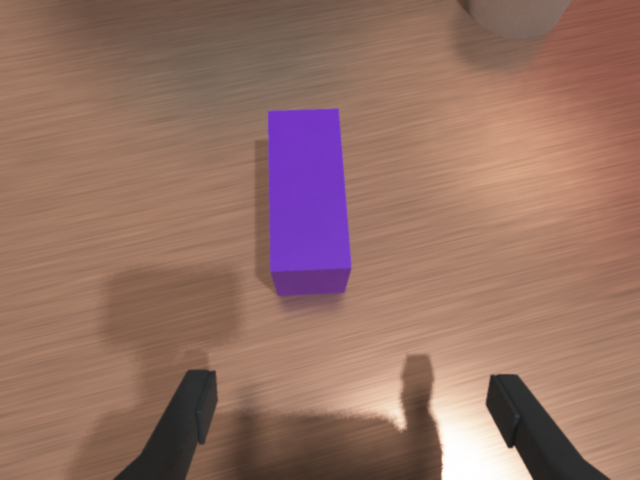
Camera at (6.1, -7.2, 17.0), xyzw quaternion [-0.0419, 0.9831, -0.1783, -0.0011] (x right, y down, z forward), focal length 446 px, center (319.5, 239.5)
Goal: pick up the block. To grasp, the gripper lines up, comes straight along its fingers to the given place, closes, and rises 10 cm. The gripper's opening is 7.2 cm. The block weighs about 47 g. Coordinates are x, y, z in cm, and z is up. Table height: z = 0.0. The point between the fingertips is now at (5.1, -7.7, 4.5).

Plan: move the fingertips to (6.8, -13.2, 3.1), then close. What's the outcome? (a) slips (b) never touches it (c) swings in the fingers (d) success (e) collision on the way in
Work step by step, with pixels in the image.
Open fingertips: (200, 214) and (413, 218)
Their height above the table: 3.1 cm
Way in: clear.
The fingers overlap it by 0.7 cm from their tips.
Width at the pads: 2.6 cm
Once gripped, the pads press on it head-on.
Weight: about 47 g
Center of mass: (307, 204)
The pads can hold that.
Answer: d

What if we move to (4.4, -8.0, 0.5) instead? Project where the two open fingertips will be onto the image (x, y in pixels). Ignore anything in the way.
(260, 384) and (465, 387)
